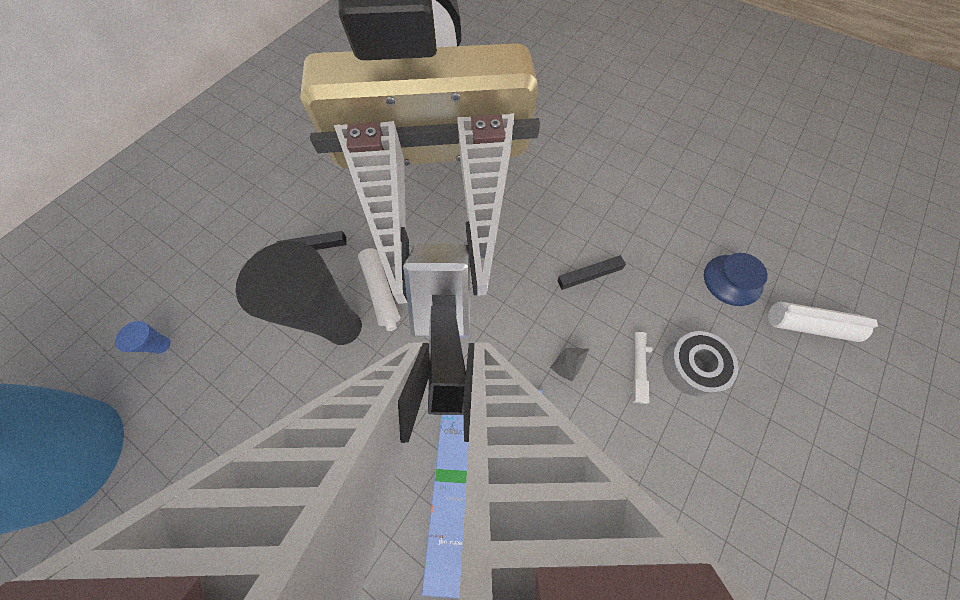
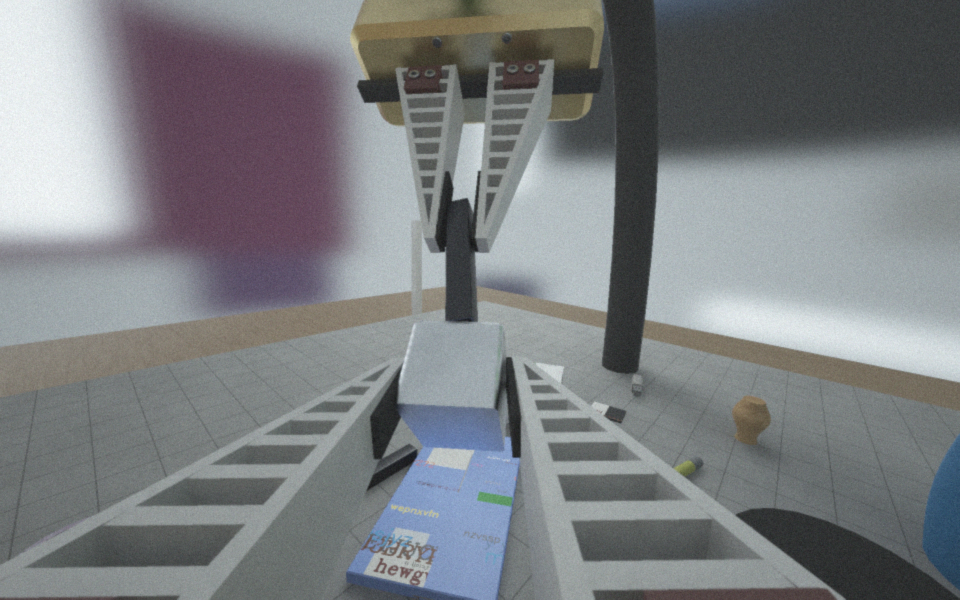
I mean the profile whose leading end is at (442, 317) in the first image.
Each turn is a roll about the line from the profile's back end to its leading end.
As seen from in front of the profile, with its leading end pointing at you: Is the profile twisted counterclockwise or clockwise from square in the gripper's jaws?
Counterclockwise
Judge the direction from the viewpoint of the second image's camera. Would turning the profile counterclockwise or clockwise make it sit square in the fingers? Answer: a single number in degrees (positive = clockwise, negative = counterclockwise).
+8
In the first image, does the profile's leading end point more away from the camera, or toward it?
Away
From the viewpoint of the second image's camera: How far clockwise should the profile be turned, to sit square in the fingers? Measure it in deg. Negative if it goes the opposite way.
+8
